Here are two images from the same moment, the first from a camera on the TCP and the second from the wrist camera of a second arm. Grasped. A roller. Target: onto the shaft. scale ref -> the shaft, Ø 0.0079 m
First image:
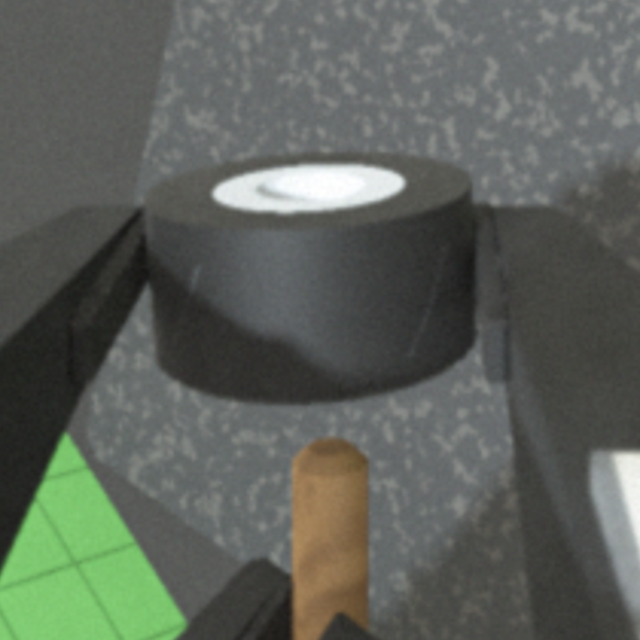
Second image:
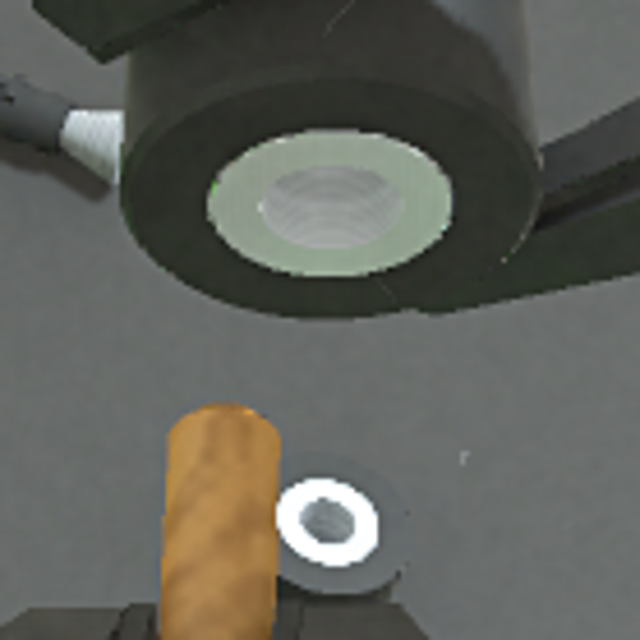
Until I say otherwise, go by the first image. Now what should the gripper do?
Tilt the roller's back end 2° to the right, pivoting on its leading end. Shift the roller 1 mm to the right and 10 mm away from the viewer. Then guide it straight on.

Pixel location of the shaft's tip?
(330,446)

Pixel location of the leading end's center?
(317,346)

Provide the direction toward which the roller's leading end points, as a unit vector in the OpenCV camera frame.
[0.04, 0.99, 0.13]

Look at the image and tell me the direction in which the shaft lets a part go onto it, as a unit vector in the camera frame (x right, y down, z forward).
[0.00, 0.99, 0.12]

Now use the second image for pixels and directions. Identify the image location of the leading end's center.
(331,208)

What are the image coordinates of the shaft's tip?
(225,420)

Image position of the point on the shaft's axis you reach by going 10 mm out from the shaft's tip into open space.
(229,307)

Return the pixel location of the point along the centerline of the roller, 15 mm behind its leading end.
(328,51)

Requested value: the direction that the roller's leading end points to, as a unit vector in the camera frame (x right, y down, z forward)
[0.04, 0.83, -0.55]

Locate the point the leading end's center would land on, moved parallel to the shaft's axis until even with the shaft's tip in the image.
(331,368)

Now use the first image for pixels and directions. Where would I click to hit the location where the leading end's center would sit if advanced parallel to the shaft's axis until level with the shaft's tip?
(318,487)

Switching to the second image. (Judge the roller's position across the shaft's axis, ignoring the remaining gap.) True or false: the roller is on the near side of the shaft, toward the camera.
True

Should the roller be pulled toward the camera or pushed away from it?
pushed
